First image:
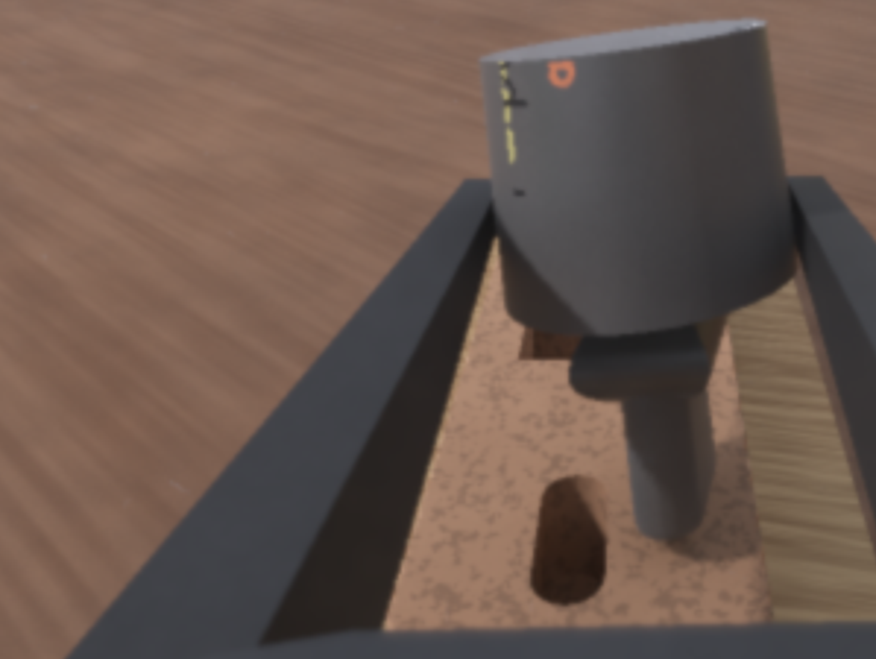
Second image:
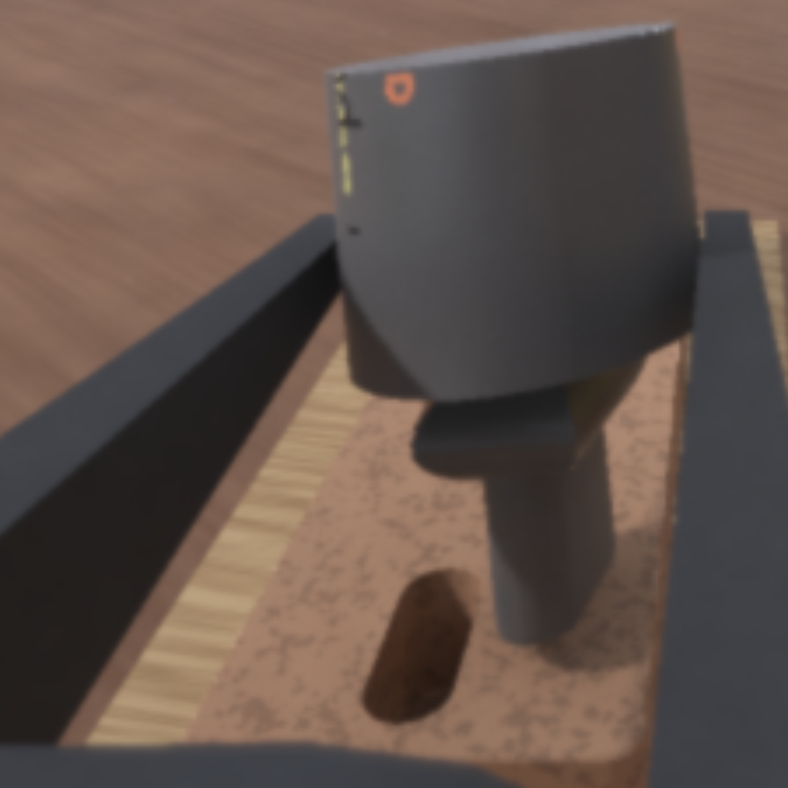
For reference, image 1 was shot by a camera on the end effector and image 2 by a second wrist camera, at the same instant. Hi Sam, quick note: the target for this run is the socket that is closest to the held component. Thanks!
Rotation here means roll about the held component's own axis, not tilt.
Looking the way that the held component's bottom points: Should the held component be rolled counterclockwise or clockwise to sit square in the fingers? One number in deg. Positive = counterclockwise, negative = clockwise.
11

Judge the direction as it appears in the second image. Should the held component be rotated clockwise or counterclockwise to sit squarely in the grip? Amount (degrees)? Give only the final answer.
11° counterclockwise
